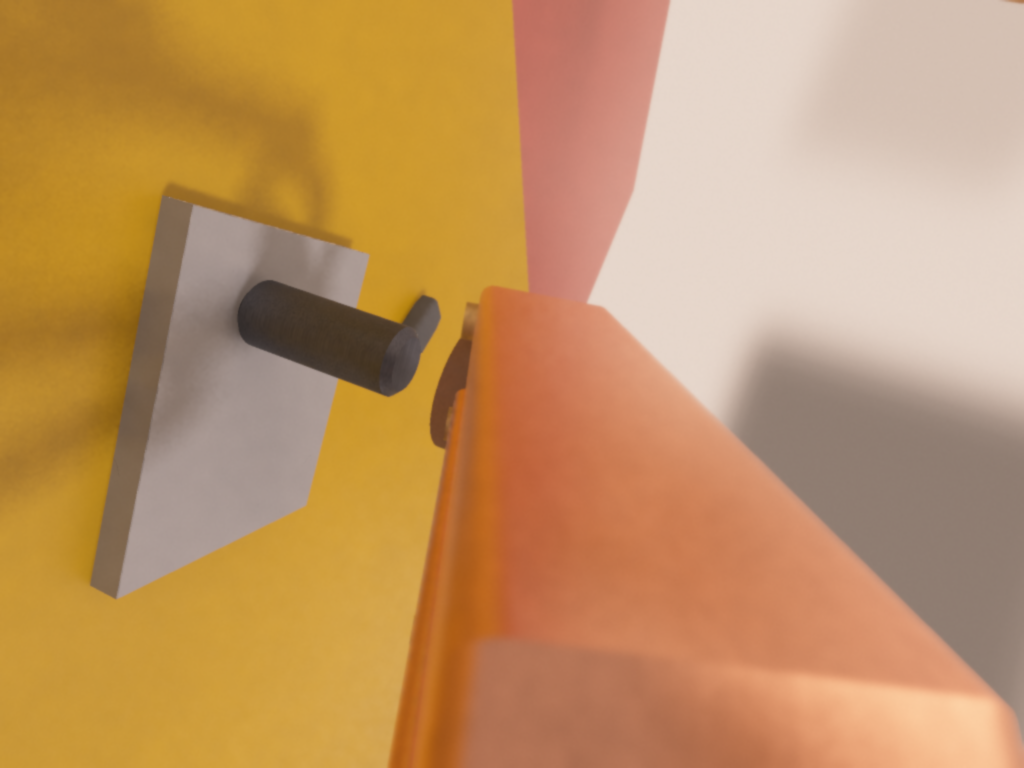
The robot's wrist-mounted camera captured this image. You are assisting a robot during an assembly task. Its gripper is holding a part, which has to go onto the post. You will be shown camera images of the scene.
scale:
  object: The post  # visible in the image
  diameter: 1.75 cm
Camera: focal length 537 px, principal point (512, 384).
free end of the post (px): (407, 364)
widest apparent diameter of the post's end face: 57 px
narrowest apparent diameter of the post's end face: 23 px
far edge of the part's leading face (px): (476, 390)
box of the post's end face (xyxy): [391, 337, 420, 391]
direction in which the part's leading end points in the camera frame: [-0.92, -0.32, 0.21]

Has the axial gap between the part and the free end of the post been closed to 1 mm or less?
no
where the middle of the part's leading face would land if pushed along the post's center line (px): (408, 366)

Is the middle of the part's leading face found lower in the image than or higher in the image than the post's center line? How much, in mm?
0 mm

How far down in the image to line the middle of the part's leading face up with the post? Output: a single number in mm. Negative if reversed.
0
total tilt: 0 degrees
